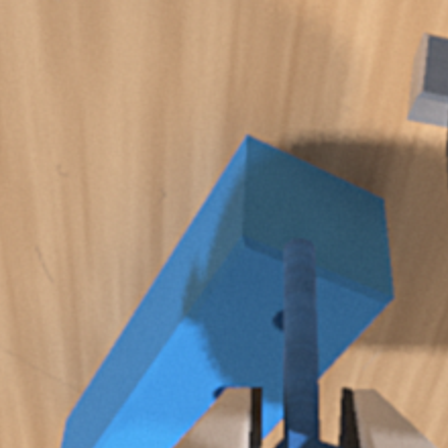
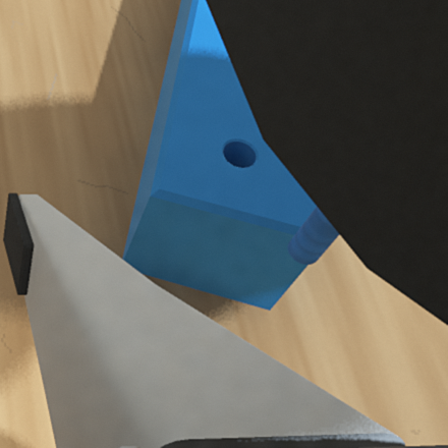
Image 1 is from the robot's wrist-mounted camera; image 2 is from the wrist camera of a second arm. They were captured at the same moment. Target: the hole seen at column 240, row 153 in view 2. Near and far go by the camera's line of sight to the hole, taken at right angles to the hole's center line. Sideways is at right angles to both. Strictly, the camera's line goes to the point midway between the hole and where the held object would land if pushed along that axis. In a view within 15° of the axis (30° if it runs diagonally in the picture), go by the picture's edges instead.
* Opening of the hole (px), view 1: (289, 321)
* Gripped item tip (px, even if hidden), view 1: (299, 248)
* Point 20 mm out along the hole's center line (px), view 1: (289, 400)
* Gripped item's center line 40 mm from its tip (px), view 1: (301, 435)
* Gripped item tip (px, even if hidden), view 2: (302, 252)
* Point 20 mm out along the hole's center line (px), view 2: (275, 89)
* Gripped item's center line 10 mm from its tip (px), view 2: (325, 223)
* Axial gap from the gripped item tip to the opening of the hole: 6.9 mm
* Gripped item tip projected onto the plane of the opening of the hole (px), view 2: (288, 269)
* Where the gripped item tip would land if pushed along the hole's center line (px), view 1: (299, 221)
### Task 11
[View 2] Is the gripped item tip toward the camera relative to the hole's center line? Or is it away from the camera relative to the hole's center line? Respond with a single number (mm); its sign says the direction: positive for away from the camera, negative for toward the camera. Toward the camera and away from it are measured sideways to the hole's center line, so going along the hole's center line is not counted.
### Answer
-18.8
